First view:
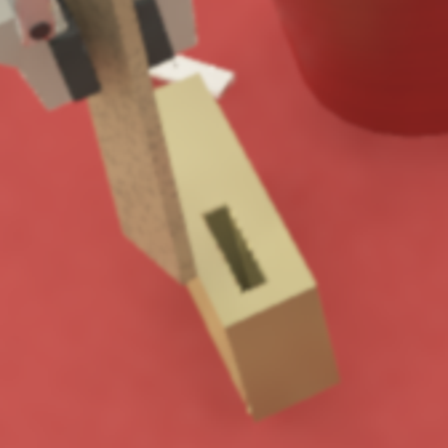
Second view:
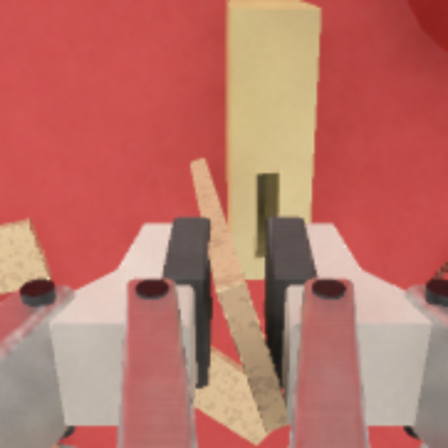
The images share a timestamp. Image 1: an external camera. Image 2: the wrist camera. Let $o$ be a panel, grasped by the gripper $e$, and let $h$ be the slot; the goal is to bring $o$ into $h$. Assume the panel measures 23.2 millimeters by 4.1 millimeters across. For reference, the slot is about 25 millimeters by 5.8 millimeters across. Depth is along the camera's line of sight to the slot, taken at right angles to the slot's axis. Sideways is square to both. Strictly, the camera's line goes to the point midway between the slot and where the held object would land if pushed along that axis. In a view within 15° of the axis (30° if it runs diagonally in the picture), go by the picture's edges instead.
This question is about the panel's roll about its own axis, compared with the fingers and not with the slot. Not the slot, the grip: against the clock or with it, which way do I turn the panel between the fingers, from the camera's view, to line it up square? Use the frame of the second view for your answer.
with

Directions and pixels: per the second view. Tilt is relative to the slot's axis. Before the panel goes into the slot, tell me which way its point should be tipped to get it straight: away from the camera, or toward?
Toward

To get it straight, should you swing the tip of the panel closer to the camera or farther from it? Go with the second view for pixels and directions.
closer

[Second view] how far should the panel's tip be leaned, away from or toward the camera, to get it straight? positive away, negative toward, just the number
-5°

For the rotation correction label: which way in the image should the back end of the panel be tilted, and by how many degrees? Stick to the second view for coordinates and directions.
Left, 4°

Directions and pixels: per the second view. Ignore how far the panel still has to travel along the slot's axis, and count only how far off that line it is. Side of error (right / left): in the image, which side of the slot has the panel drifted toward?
Left

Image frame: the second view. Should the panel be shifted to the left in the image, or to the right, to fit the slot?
It should be shifted to the right.

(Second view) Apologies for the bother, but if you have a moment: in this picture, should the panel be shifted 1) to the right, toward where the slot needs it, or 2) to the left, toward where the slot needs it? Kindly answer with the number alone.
1

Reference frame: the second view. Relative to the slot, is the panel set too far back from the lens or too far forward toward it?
Too far forward toward the lens, 7.7 mm.

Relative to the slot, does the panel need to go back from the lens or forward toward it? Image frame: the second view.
Back from the lens, 7.7 mm.

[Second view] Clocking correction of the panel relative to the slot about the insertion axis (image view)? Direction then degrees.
CW 17 deg

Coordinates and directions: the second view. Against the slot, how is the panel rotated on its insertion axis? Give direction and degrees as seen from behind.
Anticlockwise 17°

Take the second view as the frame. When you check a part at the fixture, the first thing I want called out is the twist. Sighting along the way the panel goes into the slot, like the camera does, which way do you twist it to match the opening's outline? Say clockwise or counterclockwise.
clockwise
